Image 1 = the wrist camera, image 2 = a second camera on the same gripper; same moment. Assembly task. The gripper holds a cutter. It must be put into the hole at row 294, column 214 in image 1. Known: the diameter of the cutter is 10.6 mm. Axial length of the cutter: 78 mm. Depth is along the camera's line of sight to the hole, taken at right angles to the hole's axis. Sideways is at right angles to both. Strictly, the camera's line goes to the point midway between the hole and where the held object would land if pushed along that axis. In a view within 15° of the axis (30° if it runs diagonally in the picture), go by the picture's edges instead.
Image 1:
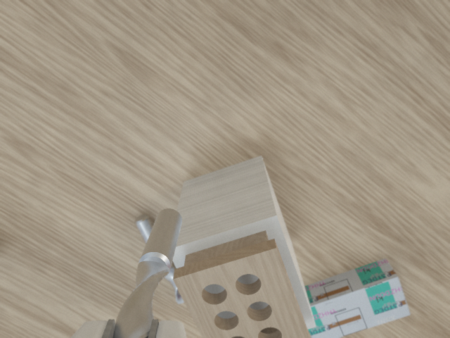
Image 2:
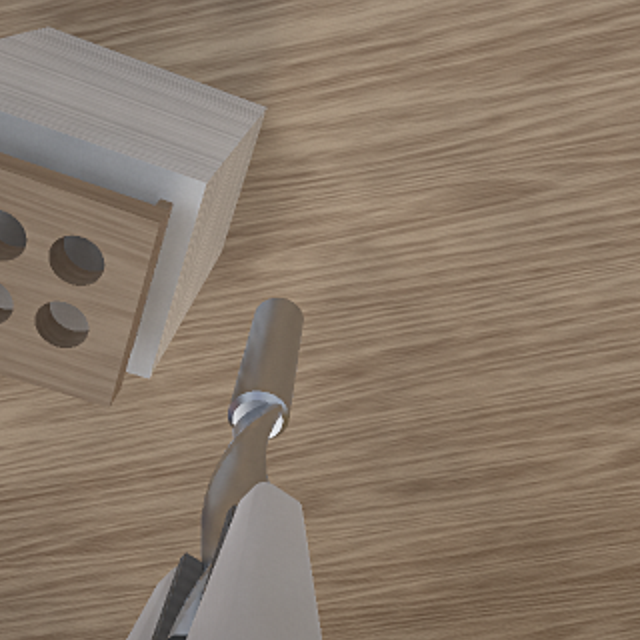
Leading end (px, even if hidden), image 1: [169, 218]
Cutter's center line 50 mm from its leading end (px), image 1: [144, 296]
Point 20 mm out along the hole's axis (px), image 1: [213, 327]
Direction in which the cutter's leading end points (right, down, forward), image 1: [0.01, -0.33, 0.94]
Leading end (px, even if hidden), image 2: [279, 316]
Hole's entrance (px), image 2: [76, 261]
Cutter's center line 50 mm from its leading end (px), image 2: [245, 481]
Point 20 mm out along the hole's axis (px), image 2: [32, 305]
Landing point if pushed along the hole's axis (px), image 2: [280, 313]
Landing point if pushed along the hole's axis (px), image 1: [170, 217]
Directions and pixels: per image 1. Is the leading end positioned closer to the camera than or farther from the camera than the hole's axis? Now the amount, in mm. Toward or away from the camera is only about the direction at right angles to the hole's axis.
Closer, 37 mm
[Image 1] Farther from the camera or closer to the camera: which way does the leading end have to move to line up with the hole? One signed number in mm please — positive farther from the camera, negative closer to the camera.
37
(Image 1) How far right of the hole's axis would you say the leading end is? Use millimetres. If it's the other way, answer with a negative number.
-23
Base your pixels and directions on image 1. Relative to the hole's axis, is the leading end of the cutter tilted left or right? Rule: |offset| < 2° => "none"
none
